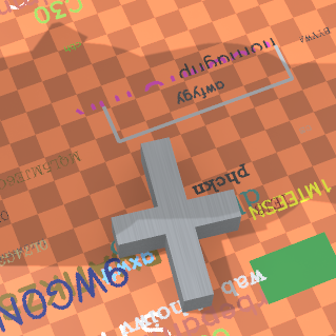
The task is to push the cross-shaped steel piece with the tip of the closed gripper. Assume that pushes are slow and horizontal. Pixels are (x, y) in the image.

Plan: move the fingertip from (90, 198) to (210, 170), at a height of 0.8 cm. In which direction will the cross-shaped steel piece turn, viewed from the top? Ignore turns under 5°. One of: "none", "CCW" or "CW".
CW
